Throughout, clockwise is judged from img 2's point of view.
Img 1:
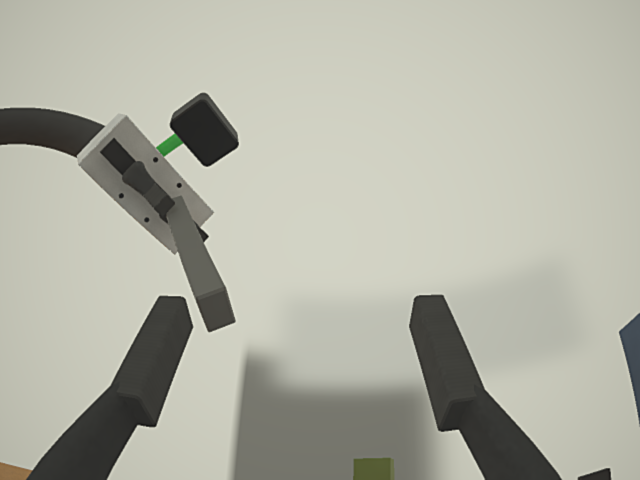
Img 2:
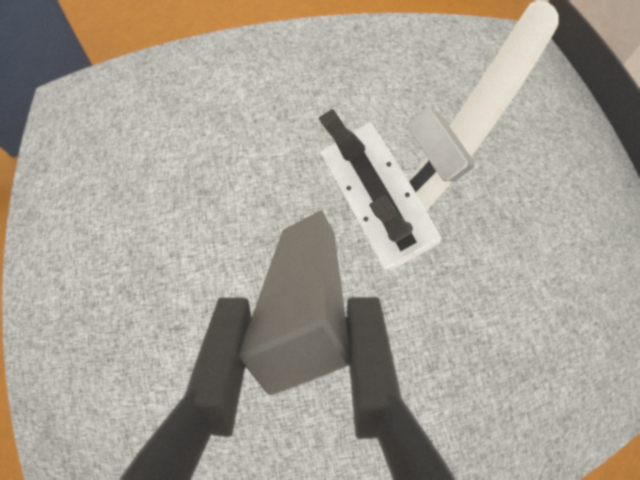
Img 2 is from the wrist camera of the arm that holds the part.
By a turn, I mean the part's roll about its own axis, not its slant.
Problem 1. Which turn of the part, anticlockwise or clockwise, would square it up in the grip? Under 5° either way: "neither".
Clockwise
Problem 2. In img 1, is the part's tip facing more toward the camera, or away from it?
Toward
